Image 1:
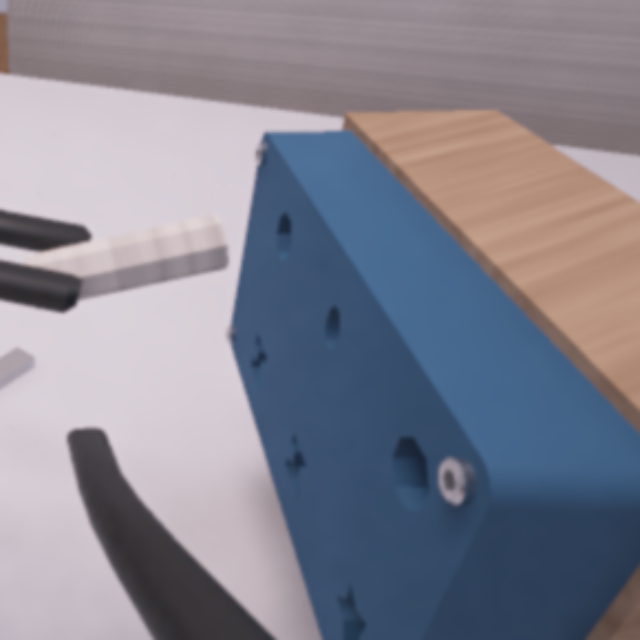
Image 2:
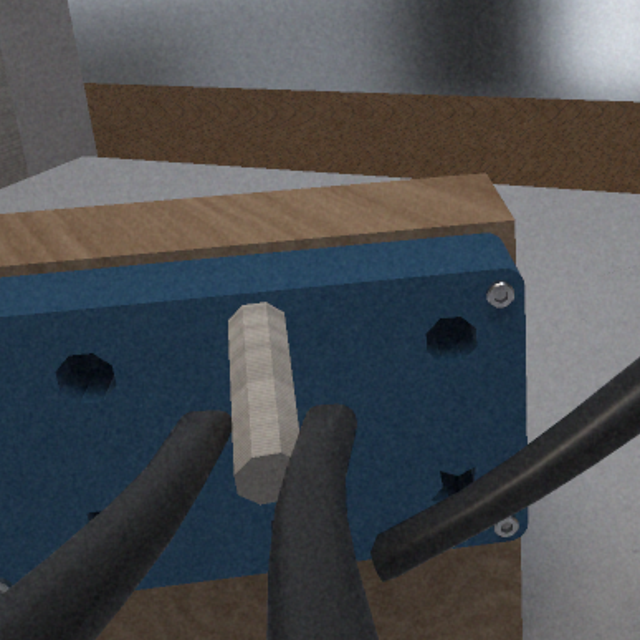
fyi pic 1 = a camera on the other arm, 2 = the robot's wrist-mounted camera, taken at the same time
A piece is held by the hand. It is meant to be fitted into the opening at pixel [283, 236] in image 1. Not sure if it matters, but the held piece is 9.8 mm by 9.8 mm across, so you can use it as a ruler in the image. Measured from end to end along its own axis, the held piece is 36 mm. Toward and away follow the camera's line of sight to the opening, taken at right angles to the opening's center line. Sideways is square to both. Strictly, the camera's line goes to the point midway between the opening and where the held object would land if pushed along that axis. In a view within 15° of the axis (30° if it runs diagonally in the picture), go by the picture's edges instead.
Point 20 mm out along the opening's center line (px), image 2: (60, 433)
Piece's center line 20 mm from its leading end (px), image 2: (264, 403)
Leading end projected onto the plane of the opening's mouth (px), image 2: (264, 273)
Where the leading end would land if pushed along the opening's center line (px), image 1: (356, 241)

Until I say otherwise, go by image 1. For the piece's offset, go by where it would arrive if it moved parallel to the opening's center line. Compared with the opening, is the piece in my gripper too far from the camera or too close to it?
It's too close to the camera.
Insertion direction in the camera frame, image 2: [-0.14, -0.35, 0.93]

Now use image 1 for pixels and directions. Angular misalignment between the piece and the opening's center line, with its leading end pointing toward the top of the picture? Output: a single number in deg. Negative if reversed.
12.9
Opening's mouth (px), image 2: (86, 378)
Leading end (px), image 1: (221, 241)
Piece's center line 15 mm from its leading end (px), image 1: (140, 259)
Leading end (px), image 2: (257, 325)
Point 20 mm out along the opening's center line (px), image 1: (199, 236)
